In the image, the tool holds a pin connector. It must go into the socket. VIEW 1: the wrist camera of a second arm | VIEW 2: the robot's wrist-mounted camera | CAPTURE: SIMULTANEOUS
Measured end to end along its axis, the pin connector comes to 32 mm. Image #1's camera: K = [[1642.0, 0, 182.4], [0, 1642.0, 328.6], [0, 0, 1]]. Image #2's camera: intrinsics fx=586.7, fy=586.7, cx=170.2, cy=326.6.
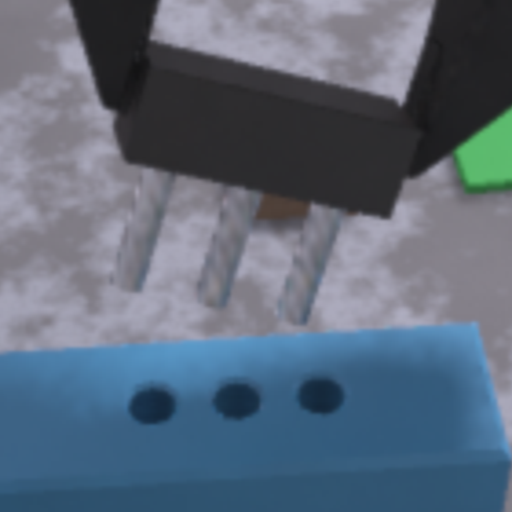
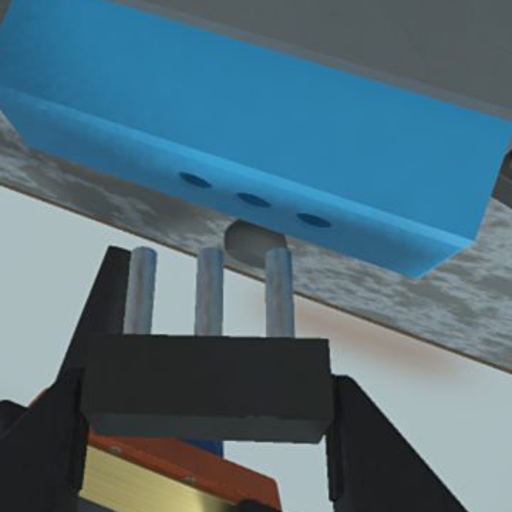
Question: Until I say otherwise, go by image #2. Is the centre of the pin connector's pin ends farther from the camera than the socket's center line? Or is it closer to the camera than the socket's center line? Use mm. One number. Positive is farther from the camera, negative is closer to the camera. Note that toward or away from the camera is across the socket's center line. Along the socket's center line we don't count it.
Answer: -5.6

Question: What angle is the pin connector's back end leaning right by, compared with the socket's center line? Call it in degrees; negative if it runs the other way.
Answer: +17

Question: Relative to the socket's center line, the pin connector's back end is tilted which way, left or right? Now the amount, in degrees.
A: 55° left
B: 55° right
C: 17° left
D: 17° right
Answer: D

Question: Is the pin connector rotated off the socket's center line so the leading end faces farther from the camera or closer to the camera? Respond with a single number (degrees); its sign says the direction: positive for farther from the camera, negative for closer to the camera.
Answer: +22
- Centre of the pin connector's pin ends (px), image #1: [209, 301]
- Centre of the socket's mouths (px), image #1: [236, 397]
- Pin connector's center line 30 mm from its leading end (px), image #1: [274, 99]
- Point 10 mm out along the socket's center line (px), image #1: [236, 348]
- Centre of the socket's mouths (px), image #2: [252, 202]
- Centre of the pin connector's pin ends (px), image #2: [210, 254]
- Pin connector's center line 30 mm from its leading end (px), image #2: [205, 415]
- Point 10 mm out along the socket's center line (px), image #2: [234, 250]
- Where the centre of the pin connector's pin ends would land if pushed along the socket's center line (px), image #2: [237, 185]
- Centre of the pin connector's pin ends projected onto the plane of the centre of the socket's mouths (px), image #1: [211, 368]
